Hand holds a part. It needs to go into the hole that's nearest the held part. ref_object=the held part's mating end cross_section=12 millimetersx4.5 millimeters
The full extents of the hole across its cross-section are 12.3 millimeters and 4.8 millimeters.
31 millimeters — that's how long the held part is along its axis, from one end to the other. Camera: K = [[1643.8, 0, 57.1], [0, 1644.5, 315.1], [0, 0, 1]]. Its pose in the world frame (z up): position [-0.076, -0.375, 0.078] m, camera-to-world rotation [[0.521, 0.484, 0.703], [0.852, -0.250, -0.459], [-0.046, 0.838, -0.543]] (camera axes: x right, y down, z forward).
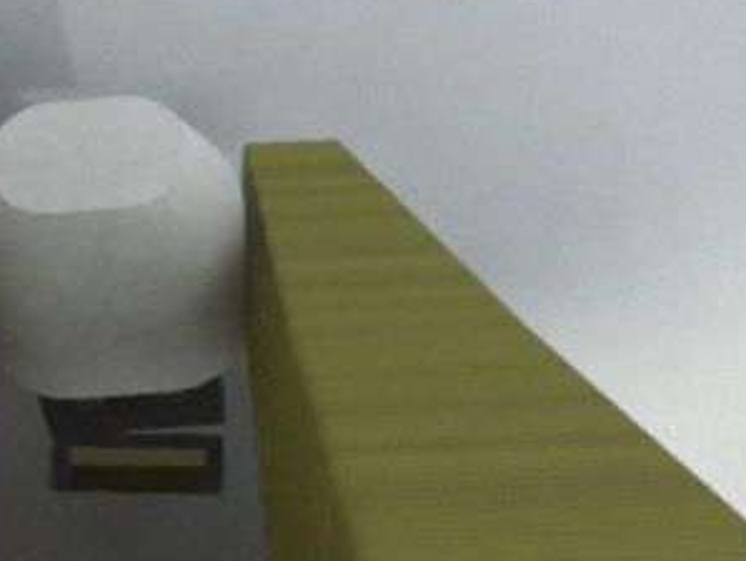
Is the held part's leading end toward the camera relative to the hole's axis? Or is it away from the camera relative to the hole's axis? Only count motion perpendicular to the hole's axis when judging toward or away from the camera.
away
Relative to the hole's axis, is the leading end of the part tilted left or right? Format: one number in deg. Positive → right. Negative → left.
4
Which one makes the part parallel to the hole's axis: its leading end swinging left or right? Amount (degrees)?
left, 4 deg
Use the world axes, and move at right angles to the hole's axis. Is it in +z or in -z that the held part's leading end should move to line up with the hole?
+z
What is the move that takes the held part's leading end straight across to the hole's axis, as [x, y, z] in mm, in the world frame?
[0.0, 0.0, 1.7]
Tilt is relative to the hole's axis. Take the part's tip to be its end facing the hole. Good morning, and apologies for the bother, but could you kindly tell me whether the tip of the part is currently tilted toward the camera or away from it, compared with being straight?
Away
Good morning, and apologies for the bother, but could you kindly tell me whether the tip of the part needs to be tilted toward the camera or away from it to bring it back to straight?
Toward
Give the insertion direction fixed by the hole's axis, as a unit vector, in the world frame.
[0.88, -0.48, 0.00]
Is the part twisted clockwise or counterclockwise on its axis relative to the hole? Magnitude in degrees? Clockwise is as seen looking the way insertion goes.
counterclockwise, 4 deg
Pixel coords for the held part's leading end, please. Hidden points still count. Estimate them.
(136, 401)
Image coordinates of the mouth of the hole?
(136, 462)
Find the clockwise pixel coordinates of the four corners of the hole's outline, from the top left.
(51, 431), (224, 434), (224, 494), (48, 491)
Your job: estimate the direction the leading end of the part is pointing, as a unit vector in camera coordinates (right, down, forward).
[0.12, 0.45, 0.88]
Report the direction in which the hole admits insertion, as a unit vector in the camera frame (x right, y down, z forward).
[0.05, 0.54, 0.84]
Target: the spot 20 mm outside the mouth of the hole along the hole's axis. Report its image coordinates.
(133, 306)
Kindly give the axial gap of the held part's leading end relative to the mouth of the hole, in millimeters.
6 mm
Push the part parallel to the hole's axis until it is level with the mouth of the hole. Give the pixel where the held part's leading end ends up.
(136, 440)
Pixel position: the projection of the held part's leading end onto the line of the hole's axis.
(136, 424)
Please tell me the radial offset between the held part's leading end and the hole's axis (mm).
2 mm
